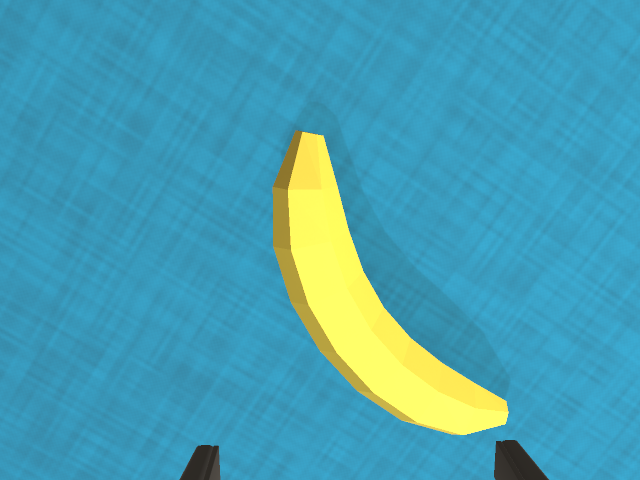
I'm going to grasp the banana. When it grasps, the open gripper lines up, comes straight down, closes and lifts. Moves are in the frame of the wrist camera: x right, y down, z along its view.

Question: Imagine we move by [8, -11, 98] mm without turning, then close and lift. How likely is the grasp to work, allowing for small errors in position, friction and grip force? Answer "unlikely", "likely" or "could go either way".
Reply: unlikely
